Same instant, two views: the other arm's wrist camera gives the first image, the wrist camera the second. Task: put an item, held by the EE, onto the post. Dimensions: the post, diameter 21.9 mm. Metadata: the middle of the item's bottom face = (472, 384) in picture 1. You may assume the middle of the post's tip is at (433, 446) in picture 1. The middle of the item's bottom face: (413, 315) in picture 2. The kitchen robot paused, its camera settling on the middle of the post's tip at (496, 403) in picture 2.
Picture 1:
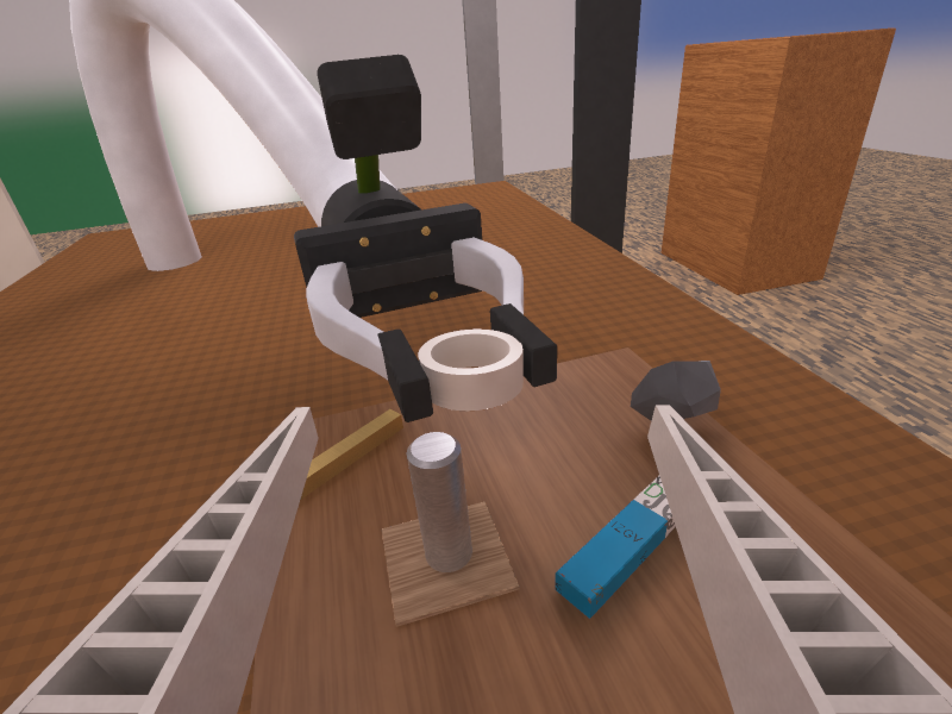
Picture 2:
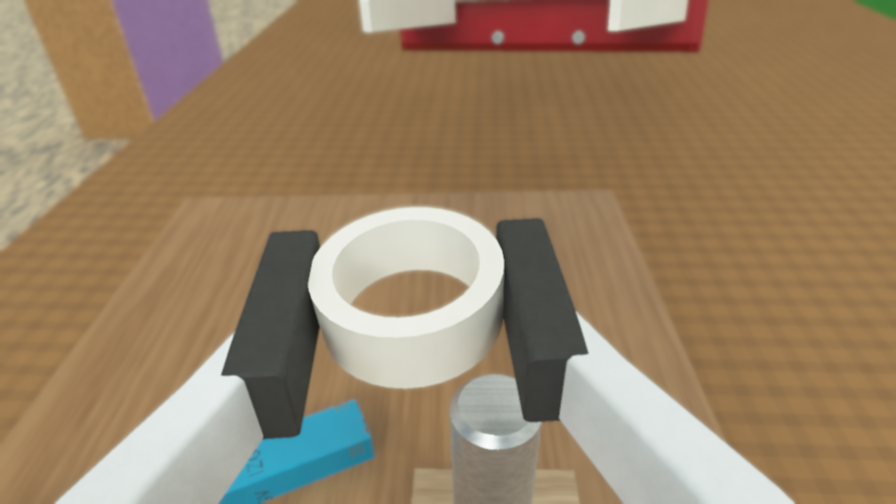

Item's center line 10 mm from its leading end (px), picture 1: (471, 360)
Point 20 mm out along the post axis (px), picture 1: (427, 405)
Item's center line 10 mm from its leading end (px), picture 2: (408, 280)
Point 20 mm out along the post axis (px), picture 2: (498, 343)
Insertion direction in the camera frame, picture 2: [0.03, 0.81, 0.59]
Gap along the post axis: 26.4 mm
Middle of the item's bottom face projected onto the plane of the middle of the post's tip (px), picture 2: (420, 397)
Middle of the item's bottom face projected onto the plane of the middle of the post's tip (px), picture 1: (477, 438)

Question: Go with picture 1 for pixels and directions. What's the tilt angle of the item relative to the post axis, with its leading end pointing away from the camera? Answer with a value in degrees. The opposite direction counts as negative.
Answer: -4

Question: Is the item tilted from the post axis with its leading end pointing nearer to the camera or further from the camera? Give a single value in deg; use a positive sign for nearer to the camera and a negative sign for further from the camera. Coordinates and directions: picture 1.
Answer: +4

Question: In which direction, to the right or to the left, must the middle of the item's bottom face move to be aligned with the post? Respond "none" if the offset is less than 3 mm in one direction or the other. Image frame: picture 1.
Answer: Left

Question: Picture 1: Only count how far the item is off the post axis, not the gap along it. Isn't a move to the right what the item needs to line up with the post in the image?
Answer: No

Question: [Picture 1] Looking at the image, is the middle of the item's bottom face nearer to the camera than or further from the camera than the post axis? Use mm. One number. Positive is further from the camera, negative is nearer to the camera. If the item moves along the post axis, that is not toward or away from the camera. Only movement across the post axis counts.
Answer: +1.1

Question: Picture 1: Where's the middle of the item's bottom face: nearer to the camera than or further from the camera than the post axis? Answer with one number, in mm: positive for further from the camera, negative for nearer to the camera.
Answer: +1.1
